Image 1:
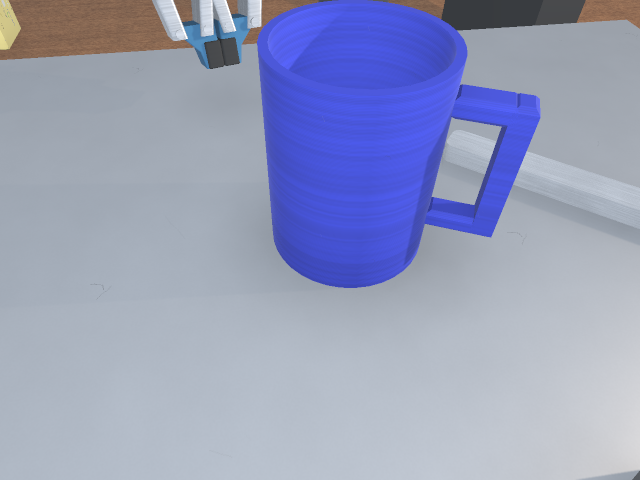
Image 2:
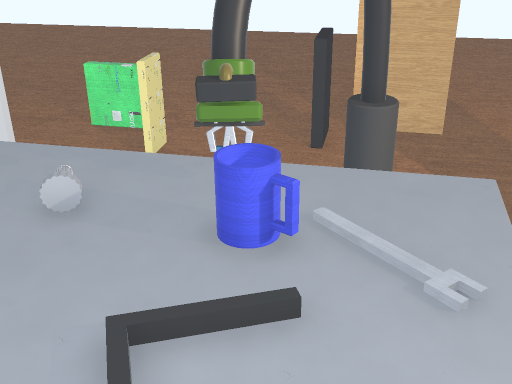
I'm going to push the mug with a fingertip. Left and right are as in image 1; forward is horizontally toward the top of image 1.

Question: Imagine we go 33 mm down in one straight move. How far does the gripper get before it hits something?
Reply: About 25 mm
